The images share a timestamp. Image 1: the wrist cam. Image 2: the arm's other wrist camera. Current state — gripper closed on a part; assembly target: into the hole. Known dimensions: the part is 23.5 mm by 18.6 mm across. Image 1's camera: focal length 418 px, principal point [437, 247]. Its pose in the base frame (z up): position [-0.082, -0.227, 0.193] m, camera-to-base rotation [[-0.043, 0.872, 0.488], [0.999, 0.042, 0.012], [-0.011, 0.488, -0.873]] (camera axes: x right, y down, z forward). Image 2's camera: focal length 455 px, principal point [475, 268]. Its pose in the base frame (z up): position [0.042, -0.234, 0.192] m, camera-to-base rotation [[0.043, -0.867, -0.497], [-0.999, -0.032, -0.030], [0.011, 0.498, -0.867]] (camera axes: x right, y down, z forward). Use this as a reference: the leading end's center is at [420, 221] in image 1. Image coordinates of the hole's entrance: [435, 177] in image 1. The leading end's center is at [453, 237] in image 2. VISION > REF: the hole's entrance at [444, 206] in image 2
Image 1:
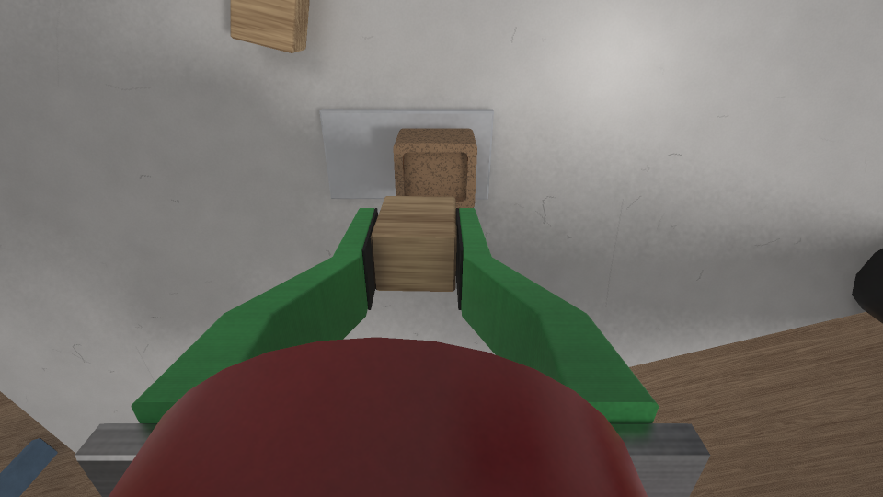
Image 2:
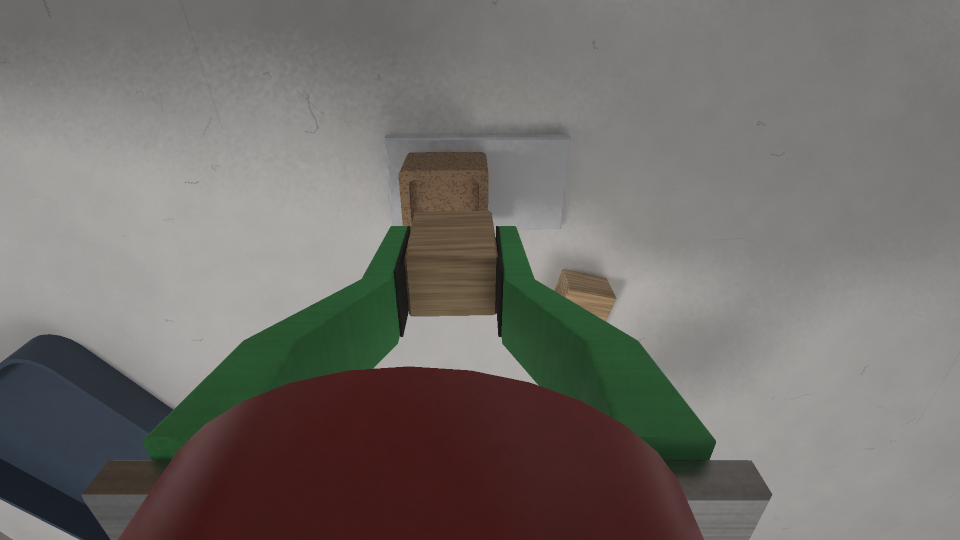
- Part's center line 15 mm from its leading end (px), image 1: [417, 241]
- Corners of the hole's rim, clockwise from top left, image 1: [402, 152], [468, 152], [466, 201], [404, 201]
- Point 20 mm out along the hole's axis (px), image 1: [434, 196]
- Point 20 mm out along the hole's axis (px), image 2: [441, 228]
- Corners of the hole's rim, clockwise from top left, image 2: [408, 179], [479, 179], [478, 231], [412, 231]
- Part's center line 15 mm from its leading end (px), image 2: [453, 261]
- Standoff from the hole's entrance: 34 mm
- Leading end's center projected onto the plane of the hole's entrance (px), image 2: [456, 198]
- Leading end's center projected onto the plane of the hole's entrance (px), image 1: [424, 185]
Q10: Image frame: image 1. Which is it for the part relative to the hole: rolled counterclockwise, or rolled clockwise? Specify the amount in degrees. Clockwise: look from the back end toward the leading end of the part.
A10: 0°
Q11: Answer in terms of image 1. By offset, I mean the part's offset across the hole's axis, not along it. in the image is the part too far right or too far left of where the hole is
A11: too far left
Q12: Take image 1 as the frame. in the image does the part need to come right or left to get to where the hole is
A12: right
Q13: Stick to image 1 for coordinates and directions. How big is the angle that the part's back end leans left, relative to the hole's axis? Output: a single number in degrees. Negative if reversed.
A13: 1
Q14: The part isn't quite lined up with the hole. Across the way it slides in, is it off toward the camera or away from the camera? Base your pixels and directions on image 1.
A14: away
